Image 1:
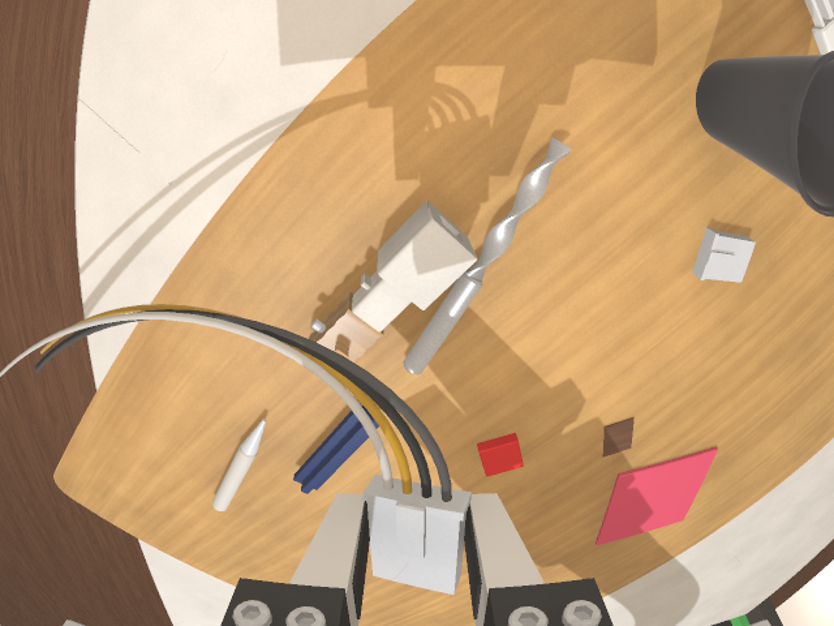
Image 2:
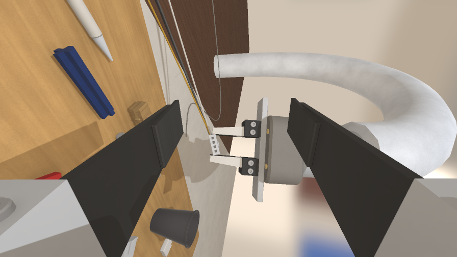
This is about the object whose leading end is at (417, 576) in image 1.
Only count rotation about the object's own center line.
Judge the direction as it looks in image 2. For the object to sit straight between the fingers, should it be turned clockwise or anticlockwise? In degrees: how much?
Clockwise, 18 degrees
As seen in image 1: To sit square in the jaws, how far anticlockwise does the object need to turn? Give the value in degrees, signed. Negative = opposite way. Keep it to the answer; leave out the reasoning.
18
